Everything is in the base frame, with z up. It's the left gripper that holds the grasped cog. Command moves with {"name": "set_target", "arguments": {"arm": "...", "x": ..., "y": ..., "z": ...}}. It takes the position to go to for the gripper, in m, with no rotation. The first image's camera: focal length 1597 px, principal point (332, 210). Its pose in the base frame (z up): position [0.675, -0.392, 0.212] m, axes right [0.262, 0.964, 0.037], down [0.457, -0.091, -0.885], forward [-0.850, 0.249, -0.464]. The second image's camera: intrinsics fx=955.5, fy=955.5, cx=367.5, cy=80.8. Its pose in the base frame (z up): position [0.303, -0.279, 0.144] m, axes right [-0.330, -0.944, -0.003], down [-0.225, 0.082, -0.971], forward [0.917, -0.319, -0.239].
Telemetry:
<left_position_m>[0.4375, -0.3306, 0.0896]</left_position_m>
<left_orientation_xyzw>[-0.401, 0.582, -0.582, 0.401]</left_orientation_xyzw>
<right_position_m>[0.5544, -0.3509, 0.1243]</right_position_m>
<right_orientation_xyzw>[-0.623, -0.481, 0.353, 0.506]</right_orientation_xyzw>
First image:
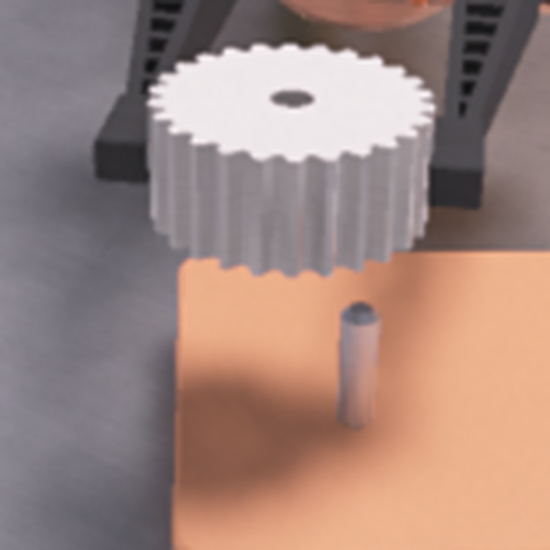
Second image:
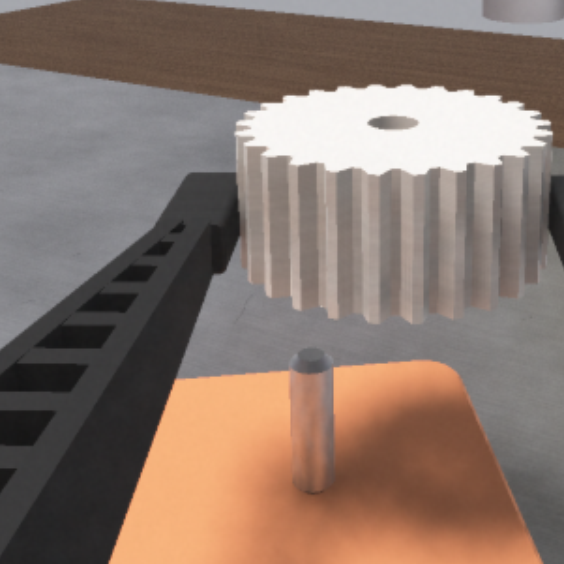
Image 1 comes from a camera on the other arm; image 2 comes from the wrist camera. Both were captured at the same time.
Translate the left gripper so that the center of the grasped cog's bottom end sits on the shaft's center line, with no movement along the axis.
{"name": "set_target", "arguments": {"arm": "left", "x": 0.4425, "y": -0.3182, "z": 0.0896}}

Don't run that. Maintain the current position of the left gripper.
{"name": "set_target", "arguments": {"arm": "left", "x": 0.4375, "y": -0.3306, "z": 0.0896}}
